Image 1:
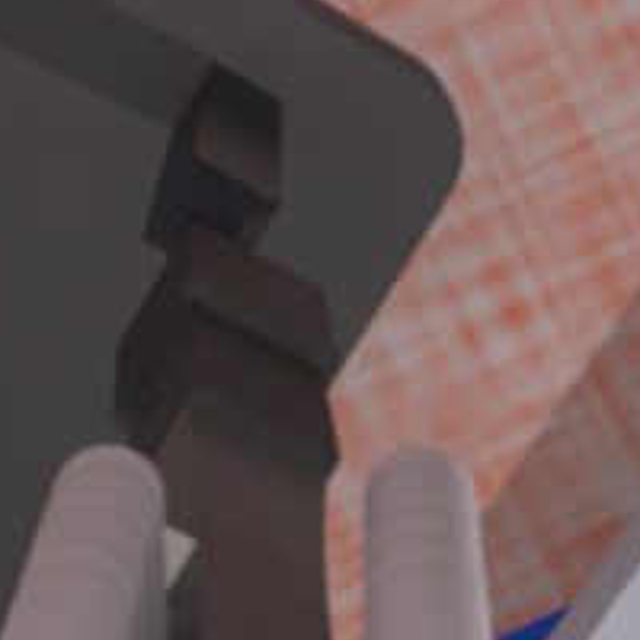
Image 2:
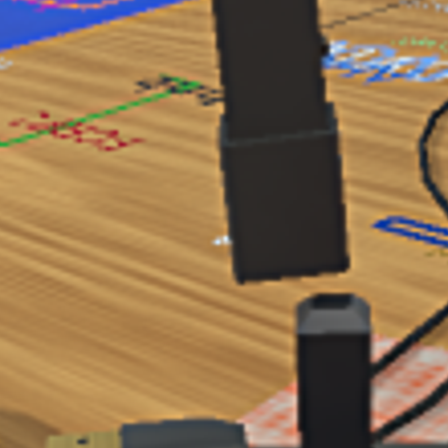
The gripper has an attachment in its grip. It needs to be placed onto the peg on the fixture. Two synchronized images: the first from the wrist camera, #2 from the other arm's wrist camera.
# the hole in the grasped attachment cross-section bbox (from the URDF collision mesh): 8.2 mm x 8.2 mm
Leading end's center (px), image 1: (222, 322)
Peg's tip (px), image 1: (210, 228)
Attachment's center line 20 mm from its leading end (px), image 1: (228, 418)
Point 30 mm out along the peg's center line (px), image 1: (192, 345)
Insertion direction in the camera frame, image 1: [-0.01, -0.11, 0.99]
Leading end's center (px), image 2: (290, 259)
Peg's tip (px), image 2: (332, 301)
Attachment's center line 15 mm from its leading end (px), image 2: (276, 117)
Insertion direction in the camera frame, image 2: [0.09, 0.89, 0.45]
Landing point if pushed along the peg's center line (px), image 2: (291, 284)
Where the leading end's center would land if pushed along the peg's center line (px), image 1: (223, 311)
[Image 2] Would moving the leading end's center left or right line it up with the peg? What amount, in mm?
4.1 mm right
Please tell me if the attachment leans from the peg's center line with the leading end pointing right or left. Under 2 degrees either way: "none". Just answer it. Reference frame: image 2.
Right
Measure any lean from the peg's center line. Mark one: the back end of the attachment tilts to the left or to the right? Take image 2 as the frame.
left
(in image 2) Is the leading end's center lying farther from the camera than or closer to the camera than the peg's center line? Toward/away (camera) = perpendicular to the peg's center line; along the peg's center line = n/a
Farther
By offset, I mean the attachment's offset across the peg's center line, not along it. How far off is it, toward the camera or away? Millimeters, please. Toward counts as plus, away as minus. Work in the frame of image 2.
-4.9 mm
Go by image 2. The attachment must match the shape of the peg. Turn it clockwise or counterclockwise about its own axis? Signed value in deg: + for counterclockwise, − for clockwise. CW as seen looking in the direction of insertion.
-1
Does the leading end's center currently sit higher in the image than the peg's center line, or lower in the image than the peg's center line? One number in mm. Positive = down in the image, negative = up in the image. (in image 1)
6.3
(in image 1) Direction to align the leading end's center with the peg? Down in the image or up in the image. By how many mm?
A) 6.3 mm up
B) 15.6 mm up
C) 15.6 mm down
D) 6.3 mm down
A
